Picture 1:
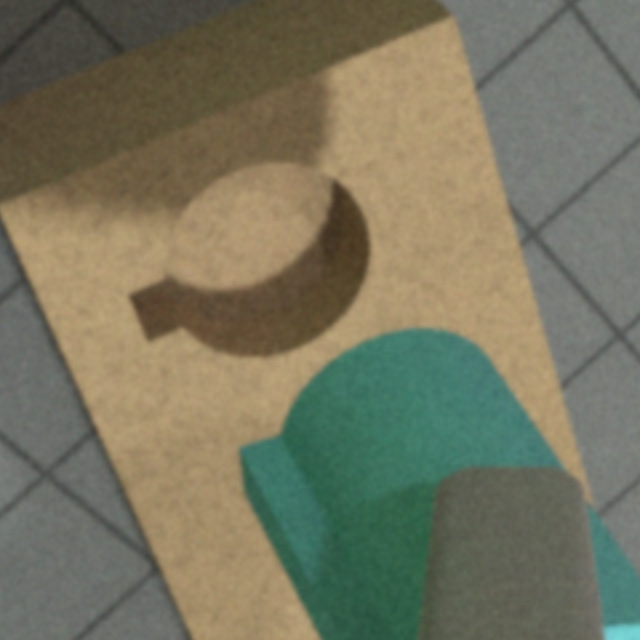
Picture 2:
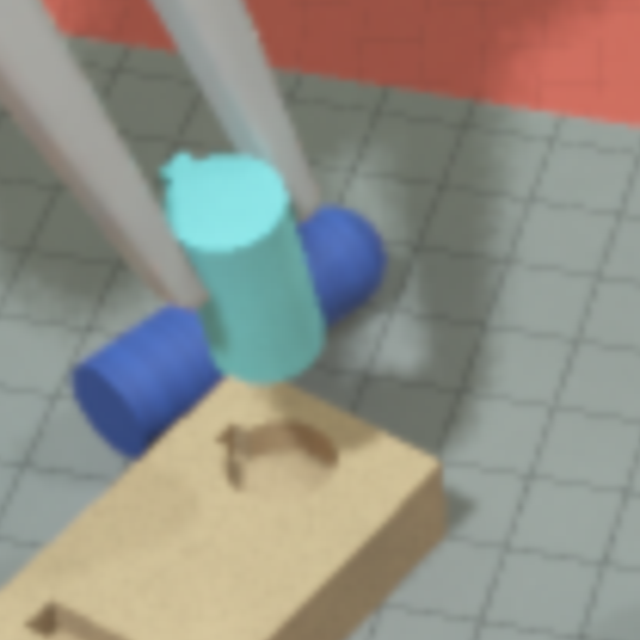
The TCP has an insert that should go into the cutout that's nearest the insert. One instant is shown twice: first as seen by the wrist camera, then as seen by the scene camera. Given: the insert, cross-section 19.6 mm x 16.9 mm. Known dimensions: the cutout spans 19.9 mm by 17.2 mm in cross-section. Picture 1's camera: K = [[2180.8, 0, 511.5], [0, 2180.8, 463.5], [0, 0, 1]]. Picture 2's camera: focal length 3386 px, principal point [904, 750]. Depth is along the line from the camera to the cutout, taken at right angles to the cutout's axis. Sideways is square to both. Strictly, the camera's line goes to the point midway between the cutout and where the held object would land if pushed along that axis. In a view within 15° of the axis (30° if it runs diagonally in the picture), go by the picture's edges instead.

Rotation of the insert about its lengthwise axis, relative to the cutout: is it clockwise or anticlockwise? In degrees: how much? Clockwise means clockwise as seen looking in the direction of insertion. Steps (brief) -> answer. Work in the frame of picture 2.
Across its tip, its midline runs from [224, 372] to [308, 303]
Matched to the cutout, that would run from [232, 377] to [301, 298]
So it's rolled about 11° clockwise
Answer: 11° clockwise
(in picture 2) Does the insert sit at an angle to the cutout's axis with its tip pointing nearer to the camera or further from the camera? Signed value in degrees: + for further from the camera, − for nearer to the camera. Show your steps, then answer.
Tip at [266, 337]
30 mm back along its center line: [225, 205]
If it were straight, that would be at [246, 183]
The difference has a component of 17.0 px nearer to the camera
At about 4.87 px/mm, that's 17.0 / 4.87 = 3.5 mm
Its tail end leans asin(3.5 / 30) = 7° that way, so its tip points further from the camera
Answer: 7
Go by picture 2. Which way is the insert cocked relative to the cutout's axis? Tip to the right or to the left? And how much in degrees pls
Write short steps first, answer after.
Tip at [266, 337]
30 mm back along its center line: [225, 205]
If it were straight, that would be at [246, 183]
The difference has a component of 23.9 px to the left
At about 7.29 px/mm, that's 23.9 / 7.29 = 3.3 mm
Its tail end leans asin(3.3 / 30) = 6° that way, so its tip points to the right
Answer: 6° right
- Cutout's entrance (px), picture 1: [268, 262]
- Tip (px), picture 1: [391, 425]
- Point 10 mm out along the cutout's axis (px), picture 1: [306, 318]
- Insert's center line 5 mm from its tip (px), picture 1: [418, 469]
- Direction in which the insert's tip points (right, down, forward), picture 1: [-0.41, -0.62, 0.67]
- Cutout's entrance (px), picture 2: [280, 461]
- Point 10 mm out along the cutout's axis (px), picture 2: [274, 415]
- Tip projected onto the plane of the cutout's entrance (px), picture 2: [283, 464]
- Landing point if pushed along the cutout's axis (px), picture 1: [279, 261]
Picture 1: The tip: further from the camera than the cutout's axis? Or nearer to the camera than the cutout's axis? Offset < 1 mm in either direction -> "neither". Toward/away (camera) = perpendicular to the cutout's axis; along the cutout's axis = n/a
neither
